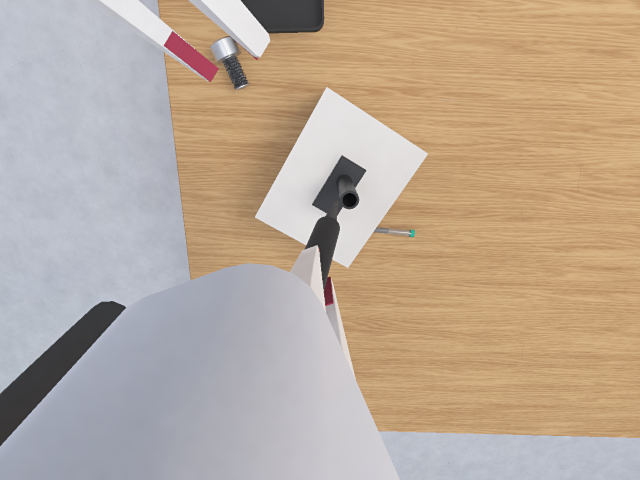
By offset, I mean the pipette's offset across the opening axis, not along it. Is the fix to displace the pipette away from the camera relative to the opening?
Yes

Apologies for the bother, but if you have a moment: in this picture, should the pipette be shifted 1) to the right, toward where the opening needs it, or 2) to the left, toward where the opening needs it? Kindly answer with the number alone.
1

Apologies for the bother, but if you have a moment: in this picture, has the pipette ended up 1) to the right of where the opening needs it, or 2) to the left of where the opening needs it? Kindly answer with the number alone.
2

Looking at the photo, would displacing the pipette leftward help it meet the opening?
No

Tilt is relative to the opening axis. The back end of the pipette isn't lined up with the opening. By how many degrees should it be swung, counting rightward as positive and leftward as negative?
+10.0°

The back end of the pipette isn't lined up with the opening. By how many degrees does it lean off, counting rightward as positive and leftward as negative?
-10.0°
